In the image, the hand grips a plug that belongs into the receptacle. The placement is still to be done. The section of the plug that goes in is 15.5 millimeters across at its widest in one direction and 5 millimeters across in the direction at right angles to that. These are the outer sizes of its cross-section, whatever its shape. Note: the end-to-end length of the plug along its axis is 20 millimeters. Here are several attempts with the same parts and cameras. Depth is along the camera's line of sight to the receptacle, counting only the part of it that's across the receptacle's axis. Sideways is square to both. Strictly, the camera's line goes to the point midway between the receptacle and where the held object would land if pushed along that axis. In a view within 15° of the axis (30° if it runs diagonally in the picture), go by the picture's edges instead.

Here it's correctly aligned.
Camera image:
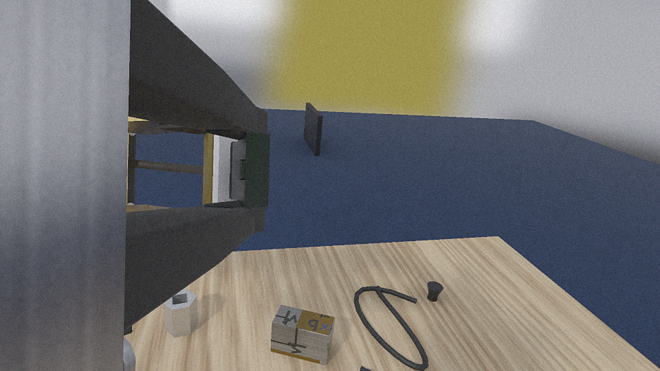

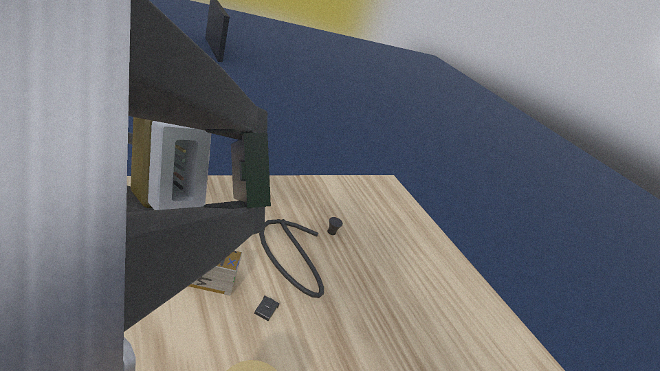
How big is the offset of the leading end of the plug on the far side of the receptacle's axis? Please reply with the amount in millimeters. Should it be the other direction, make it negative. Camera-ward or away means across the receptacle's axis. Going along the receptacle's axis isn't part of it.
12.0
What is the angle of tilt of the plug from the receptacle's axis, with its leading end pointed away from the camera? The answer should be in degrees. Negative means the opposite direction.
20
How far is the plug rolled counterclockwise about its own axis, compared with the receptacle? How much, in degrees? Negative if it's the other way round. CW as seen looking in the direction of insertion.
4
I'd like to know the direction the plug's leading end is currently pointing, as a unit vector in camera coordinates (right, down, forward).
[-0.41, -0.03, 0.91]

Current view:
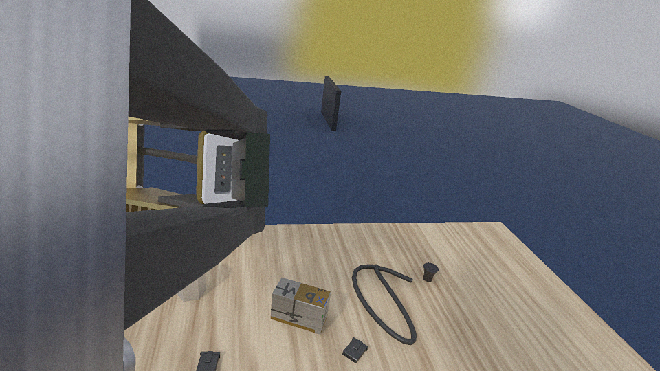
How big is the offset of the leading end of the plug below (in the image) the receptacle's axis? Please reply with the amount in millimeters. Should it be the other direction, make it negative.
-1.3
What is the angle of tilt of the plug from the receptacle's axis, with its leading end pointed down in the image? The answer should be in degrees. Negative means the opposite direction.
4
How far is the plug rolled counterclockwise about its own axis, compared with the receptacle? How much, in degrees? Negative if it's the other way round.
0
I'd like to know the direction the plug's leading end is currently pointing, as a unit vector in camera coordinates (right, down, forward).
[-0.41, -0.03, 0.91]

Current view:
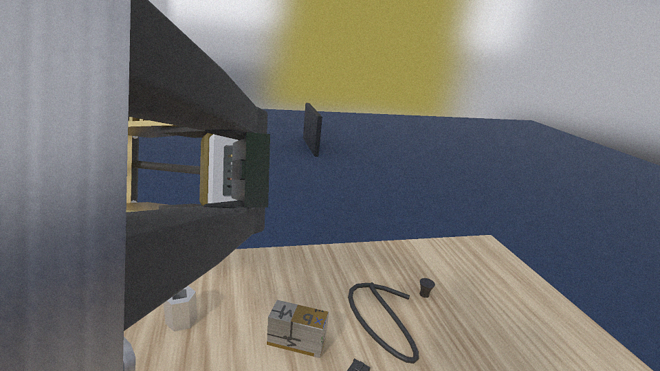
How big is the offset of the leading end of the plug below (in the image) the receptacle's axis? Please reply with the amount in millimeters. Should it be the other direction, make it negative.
0.0
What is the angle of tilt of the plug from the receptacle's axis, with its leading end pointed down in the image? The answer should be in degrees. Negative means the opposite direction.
0
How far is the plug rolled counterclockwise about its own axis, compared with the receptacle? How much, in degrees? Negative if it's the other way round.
0
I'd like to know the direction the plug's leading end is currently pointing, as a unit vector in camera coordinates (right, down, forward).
[-0.41, -0.03, 0.91]

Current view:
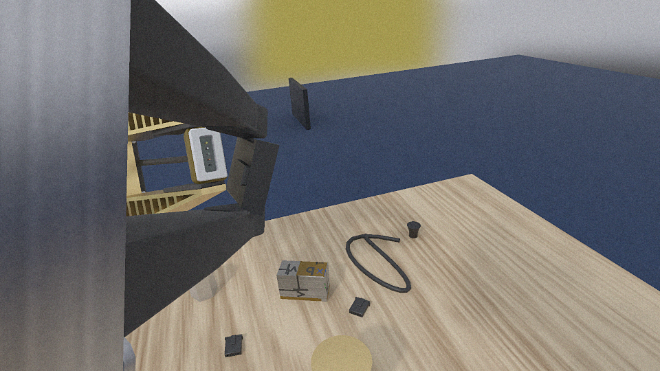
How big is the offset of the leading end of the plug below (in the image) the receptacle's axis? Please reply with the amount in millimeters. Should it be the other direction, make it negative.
6.3
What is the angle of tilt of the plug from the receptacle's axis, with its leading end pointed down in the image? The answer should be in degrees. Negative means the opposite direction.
-11
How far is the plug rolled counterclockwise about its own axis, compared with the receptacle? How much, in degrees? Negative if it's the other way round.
-20
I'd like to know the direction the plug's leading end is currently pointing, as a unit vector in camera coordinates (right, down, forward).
[-0.43, -0.22, 0.87]

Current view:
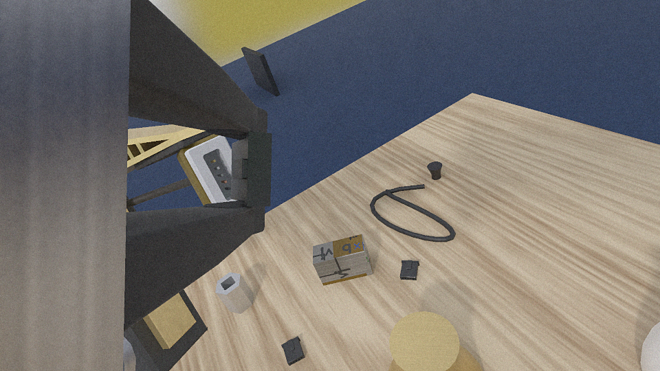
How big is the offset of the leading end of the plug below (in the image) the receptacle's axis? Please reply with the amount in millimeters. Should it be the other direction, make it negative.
-0.7
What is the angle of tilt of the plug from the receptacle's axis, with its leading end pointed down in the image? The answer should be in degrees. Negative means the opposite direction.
0
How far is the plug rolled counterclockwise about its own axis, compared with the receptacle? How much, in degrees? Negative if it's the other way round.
-29
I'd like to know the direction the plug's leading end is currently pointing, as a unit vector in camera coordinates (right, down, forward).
[-0.44, -0.01, 0.90]

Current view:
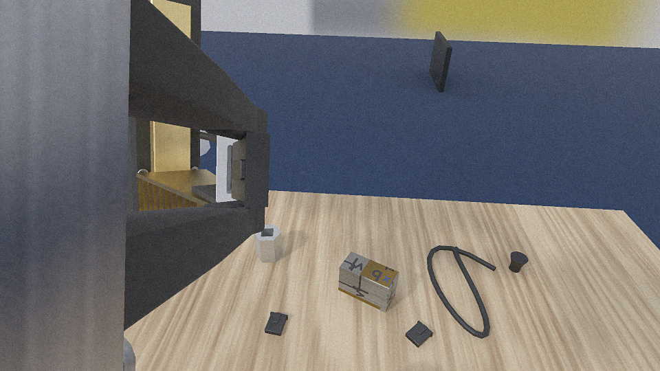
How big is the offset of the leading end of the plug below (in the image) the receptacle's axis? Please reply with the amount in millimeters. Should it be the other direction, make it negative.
-3.2
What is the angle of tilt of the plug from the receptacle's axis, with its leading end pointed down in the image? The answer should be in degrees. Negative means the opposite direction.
10
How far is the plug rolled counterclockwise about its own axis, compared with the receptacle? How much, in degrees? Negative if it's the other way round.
0
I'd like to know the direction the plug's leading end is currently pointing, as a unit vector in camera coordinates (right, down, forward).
[-0.41, -0.03, 0.91]

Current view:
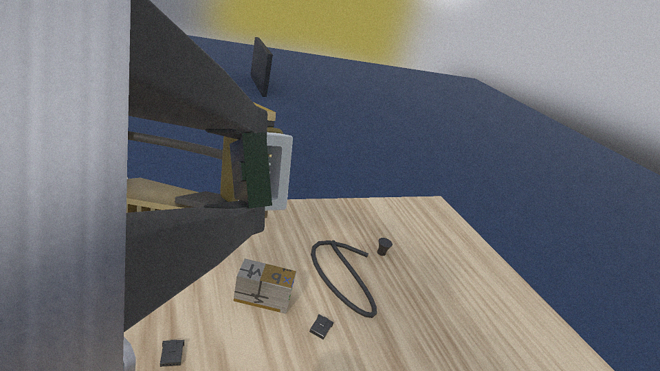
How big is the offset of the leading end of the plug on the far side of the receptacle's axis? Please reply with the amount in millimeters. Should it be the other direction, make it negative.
-9.5
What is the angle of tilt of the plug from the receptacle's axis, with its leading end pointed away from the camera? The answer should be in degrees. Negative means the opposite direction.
12
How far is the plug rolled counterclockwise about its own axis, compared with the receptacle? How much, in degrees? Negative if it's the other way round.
7
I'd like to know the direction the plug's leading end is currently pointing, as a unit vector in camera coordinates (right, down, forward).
[-0.41, -0.03, 0.91]
